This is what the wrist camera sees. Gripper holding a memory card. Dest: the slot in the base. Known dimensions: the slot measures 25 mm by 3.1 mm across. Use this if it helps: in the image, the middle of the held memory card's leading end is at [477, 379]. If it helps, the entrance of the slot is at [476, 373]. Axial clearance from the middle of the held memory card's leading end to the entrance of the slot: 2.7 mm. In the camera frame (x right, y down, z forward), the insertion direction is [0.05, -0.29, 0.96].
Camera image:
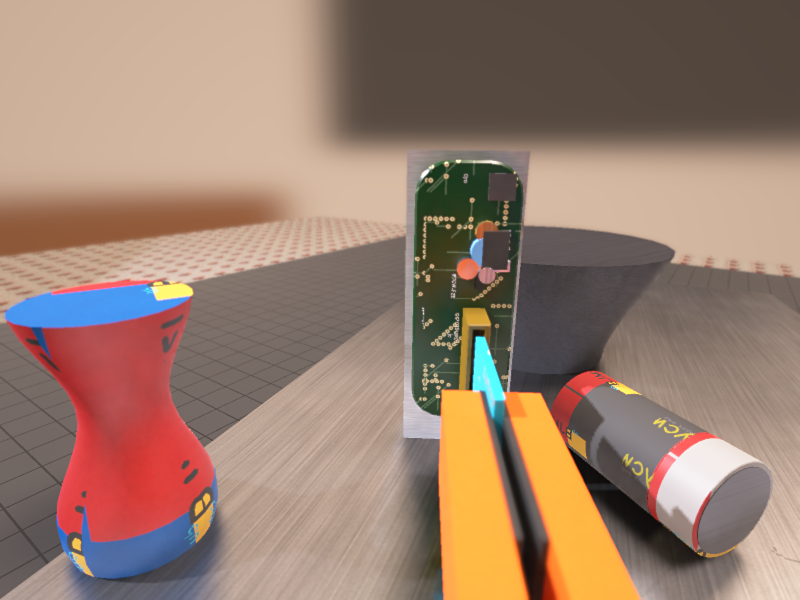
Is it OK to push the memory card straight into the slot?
Yes. It's lined up and straight, so push it straight in.
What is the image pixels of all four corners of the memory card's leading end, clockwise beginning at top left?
[475, 336], [484, 337], [478, 420], [470, 420]
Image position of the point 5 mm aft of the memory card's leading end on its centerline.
[479, 388]
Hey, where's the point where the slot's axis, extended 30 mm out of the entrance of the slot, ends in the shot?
[491, 438]
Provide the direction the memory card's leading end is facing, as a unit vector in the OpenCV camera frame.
[0.05, -0.29, 0.96]
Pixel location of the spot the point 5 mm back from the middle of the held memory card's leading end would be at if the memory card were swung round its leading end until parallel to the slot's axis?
[479, 388]
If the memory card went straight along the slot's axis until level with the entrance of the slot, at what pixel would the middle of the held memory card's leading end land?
[476, 375]
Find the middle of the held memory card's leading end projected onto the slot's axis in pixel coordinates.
[477, 378]
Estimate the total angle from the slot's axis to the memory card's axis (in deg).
0
